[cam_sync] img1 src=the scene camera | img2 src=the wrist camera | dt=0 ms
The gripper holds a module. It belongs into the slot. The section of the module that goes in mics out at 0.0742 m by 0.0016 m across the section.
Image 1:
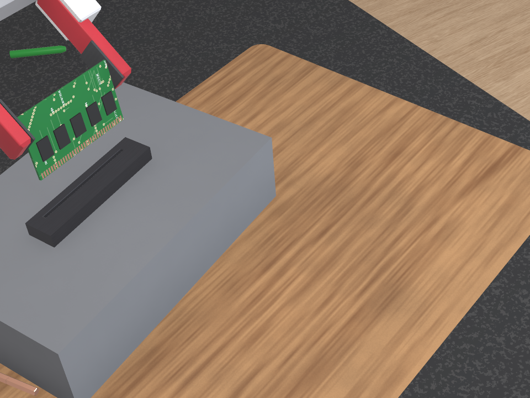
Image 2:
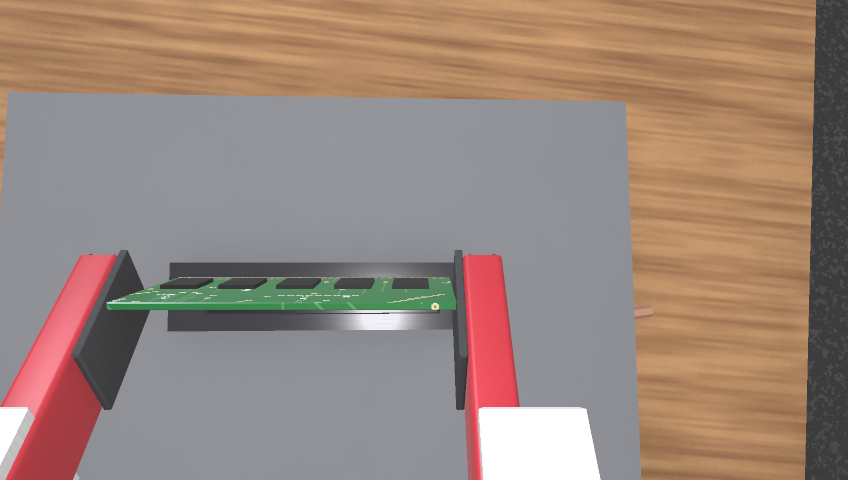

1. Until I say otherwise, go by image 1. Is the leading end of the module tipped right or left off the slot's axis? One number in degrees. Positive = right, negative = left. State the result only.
4
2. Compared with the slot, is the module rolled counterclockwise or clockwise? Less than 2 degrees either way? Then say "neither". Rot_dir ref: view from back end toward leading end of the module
neither
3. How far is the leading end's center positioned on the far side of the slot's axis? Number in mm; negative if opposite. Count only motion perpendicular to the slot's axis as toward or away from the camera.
-6.4
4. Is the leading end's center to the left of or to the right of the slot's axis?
Right
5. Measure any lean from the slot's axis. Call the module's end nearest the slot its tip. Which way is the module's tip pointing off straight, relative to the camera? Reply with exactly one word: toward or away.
toward
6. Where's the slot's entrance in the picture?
(84, 181)
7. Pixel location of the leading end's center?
(83, 148)
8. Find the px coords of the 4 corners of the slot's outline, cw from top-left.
(44, 215), (119, 149), (121, 150), (46, 216)
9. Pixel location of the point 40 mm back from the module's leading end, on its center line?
(63, 91)
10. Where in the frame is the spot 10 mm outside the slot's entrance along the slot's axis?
(81, 170)
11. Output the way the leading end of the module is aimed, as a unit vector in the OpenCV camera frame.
[0.18, 0.81, 0.55]
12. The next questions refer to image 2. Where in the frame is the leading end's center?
(314, 279)
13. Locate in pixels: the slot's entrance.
(322, 309)
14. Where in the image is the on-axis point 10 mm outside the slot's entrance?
(320, 309)
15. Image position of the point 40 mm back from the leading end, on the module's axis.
(284, 304)
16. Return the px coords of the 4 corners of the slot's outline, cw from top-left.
(208, 307), (435, 305), (435, 312), (207, 313)
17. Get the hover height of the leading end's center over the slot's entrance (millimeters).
31.5 mm
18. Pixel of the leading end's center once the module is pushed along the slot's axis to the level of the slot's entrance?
(324, 285)
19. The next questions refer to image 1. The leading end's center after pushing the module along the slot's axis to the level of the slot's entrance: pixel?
(93, 186)
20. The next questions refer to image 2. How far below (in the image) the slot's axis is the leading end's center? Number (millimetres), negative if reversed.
-7.9
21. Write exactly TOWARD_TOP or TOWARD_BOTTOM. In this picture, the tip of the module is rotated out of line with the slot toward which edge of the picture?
TOWARD_TOP
